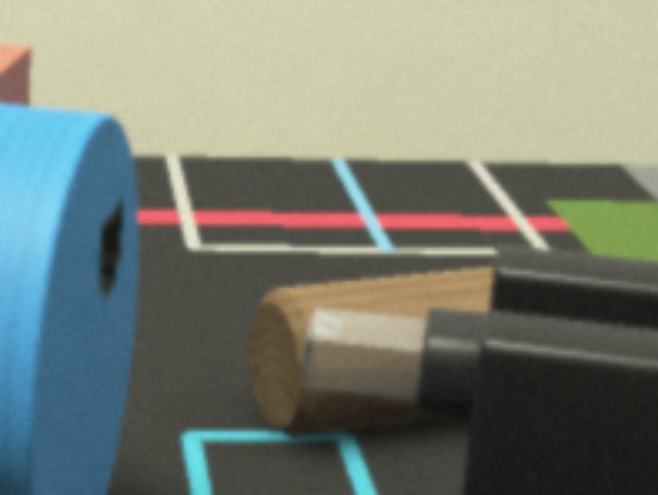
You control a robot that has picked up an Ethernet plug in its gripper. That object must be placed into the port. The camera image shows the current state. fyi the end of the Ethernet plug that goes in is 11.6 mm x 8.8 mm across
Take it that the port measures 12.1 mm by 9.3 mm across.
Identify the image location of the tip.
(308, 346)
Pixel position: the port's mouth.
(111, 244)
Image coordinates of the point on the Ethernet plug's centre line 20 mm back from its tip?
(461, 363)
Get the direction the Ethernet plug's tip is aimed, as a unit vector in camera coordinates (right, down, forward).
[-0.98, -0.11, 0.17]
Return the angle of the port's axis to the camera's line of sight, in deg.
79 degrees
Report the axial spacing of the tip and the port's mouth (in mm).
26.8 mm
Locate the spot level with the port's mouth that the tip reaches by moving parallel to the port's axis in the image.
(110, 324)
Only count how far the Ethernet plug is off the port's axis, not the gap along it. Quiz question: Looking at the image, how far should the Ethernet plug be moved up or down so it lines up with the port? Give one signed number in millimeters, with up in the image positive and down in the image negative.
+10.6 mm
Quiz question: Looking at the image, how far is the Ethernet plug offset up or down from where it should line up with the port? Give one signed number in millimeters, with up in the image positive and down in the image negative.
-10.6 mm
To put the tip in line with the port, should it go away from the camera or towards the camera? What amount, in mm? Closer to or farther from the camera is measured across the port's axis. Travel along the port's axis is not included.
Hard to tell from this view: somewhere between 8.0 mm towards and 2.0 mm away. I'd look again from closer, or from another side.
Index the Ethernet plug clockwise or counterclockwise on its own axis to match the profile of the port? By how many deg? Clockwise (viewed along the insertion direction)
0 degrees
